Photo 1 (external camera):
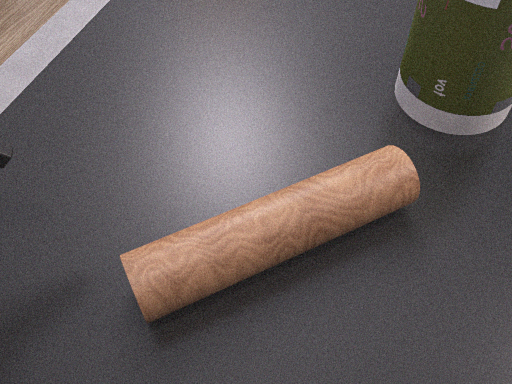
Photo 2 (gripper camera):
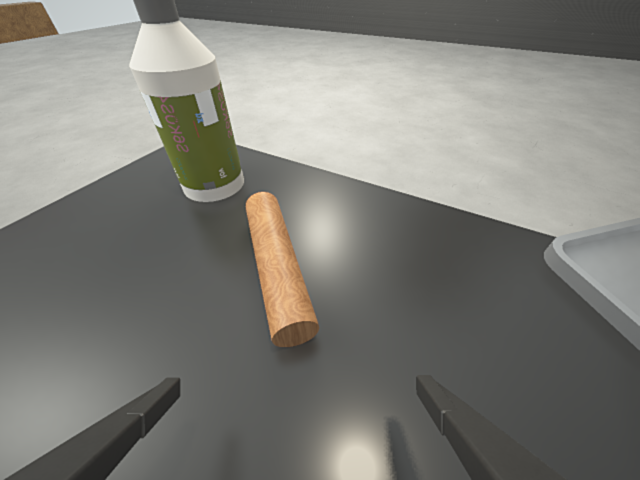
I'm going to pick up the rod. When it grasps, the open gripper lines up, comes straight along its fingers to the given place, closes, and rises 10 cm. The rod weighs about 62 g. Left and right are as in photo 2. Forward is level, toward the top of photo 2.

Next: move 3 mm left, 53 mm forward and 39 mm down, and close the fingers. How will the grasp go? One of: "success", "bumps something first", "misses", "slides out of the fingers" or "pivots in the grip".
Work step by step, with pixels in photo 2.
Open fingertips: (225, 319) and (377, 317)
Their height above the table: 16 mm
Way in: clear.
The fingers overlap it by 19 mm from their tips.
Width at the pads: 34 mm
Once gripped, the pads press on it about 10° from head-on.
Weight: about 62 g
Center of mass: (275, 256)
The pads can hold that.
Answer: success

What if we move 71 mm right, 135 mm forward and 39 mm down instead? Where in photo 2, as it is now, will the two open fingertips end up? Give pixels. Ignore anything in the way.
(333, 232) and (449, 231)

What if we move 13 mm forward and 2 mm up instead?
(189, 353) and (410, 351)

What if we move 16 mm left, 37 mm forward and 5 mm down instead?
(179, 315) and (367, 313)

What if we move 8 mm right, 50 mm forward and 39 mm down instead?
(242, 323) and (396, 322)
